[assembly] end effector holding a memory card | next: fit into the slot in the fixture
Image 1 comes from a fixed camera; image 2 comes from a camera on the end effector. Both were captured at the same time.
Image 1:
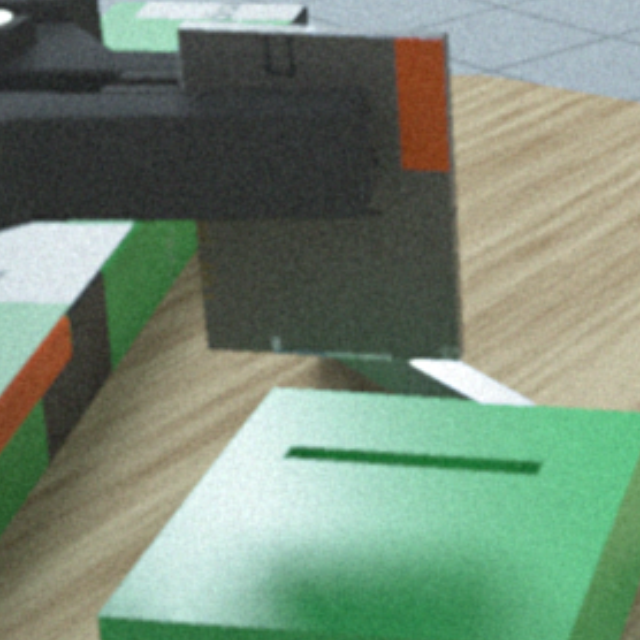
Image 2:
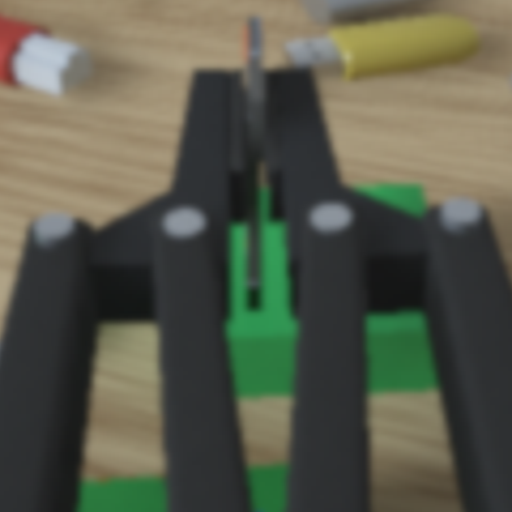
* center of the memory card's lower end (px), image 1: (336,352)
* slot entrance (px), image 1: (412,460)
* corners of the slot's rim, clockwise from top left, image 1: (291,444), (544,461), (537,475), (281,458)
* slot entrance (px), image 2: (253,261)
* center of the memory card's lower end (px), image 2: (251,236)
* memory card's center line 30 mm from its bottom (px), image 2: (254,66)
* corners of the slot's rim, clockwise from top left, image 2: (245,216), (262,216), (262,311), (244,311)
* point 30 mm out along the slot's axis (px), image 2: (247,107)
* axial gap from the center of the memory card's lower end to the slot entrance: 11 mm
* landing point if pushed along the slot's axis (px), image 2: (253,288)
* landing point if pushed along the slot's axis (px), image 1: (342,455)
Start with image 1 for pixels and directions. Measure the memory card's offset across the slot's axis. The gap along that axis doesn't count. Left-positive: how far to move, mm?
-7 mm
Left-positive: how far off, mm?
7 mm
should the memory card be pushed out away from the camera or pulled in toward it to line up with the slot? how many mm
pulled in toward the camera, 2 mm
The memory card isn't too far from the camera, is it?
Yes, it is.
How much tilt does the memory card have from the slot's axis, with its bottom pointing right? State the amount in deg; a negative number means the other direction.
0.8
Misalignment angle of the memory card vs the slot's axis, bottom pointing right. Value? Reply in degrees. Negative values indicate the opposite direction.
0.8
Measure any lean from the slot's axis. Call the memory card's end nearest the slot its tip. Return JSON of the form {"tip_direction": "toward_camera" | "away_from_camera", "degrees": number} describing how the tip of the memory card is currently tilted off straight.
{"tip_direction": "away_from_camera", "degrees": 2.5}
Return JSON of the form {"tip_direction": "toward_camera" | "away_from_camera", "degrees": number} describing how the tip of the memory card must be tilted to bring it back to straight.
{"tip_direction": "toward_camera", "degrees": 2.5}
